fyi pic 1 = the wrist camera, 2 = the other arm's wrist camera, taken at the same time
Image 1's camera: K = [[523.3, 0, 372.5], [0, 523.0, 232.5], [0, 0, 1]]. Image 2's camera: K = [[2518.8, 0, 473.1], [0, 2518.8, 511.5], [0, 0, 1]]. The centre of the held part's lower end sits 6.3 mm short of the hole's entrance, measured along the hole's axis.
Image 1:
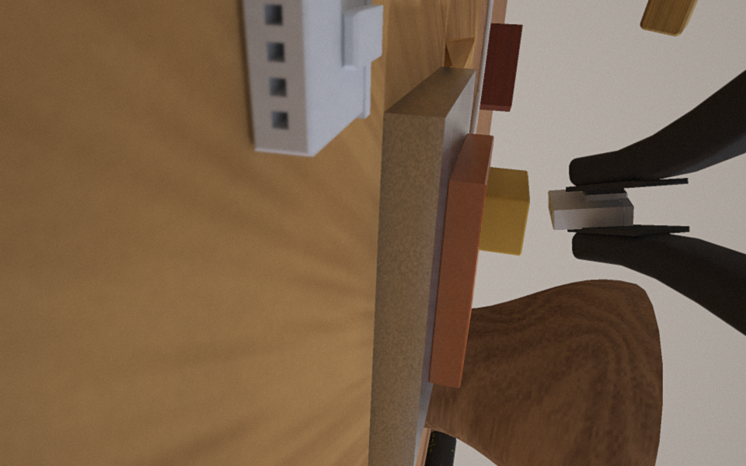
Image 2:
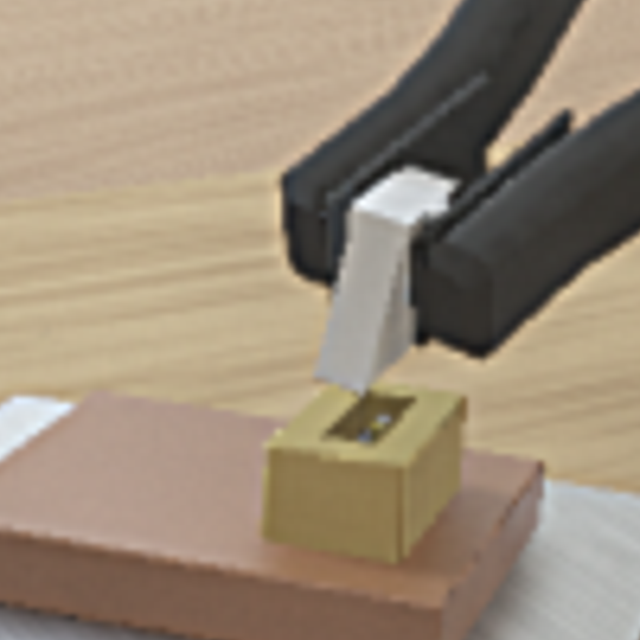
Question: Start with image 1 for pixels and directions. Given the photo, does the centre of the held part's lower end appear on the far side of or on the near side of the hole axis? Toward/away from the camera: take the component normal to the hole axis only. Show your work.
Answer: Image 1: leading end at (550,209), hole at (524,210)
Image 2: leading end at (362,364), hole at (370,417)
Let g be the gap along the axis, d the offset away from image 1's camera, and s the offset downward in image 1
s ≈ -1.1 mm
In image 1 it looks 6.1 mm out along the axis: 1.0 g - 0.06 d = 6.1
In image 2 it looks -1.1 mm across the axis (right is positive): -0.56 d - 0.83 s = -1.1
Solving: g = 6.3 mm, d = 3.6 mm
Answer: Far side
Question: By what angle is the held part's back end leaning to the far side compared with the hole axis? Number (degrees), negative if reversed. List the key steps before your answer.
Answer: Leading end at (550,209)
10 mm back along its center line: (593,207)
If it were straight, that would be at (592,214)
The difference has a component of 0.3 px to the near side
At about 0.79 px/mm, that's 0.3 / 0.79 = 0.4 mm
Its back end leans asin(0.4 / 10) = 2° that way, so its leading end points to the far side
Answer: -2
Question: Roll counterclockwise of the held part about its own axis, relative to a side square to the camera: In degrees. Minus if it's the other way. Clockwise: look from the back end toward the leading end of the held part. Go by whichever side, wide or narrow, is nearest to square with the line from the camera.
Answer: 20
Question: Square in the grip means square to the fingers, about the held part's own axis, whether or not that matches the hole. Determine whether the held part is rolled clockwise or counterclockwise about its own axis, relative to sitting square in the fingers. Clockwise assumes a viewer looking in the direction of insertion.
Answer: Counterclockwise
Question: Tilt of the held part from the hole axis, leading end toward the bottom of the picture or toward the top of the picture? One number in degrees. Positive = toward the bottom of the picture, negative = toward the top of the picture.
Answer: 10
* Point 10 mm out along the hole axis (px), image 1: (567,215)
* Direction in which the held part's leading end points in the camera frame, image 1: [-0.96, 0.04, 0.26]
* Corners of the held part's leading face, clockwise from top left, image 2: (313,379), (361,334), (409,351), (363,396)
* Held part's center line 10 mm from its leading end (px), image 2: (387,267)
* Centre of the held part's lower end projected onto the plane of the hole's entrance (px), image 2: (358,427)
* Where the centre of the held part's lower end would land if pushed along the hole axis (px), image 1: (524,206)
